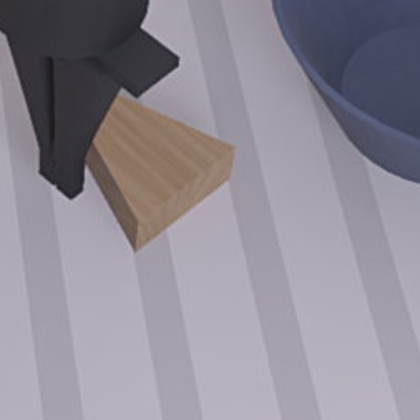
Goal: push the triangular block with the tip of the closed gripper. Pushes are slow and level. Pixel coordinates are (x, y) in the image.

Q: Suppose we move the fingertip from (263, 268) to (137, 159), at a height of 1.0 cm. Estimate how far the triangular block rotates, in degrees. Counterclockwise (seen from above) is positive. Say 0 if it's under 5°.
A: 0
